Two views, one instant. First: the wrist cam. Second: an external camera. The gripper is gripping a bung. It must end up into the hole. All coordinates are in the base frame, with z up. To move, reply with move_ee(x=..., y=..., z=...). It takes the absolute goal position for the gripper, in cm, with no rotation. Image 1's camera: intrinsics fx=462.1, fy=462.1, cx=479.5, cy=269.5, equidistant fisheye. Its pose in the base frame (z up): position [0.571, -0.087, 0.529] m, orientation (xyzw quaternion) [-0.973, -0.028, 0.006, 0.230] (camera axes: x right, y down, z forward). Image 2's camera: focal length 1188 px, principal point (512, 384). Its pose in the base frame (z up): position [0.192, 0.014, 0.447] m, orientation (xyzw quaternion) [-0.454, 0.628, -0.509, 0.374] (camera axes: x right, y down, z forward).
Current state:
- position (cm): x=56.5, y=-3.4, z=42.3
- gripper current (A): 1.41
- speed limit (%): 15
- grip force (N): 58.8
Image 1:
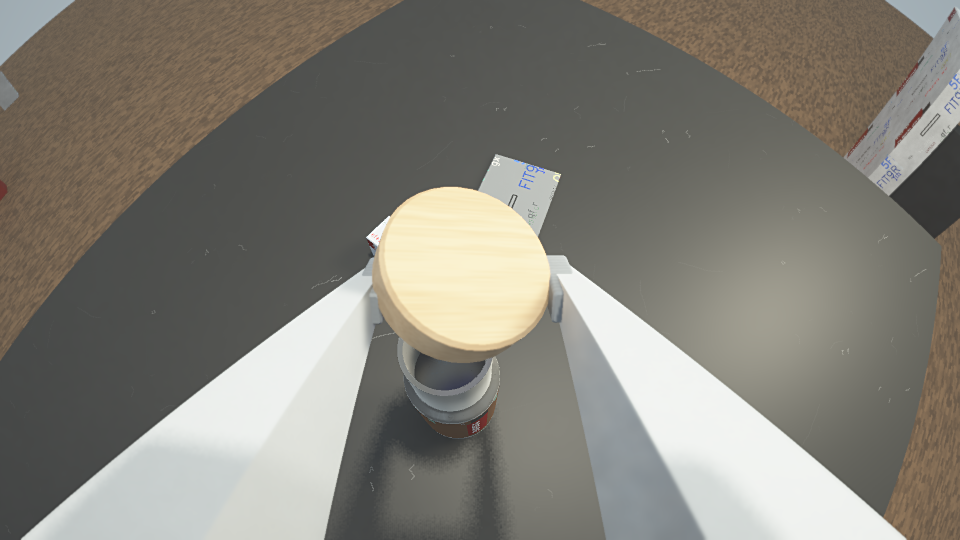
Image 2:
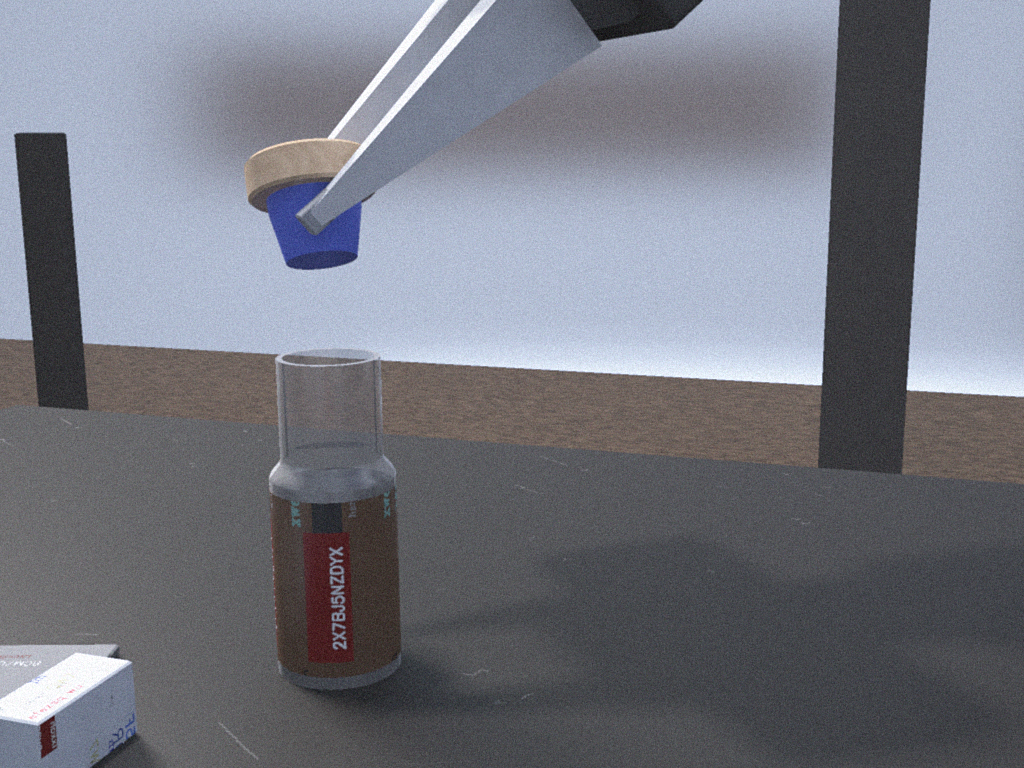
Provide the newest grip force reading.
58.8 N
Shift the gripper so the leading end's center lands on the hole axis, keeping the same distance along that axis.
move_ee(x=56.6, y=-3.5, z=42.3)
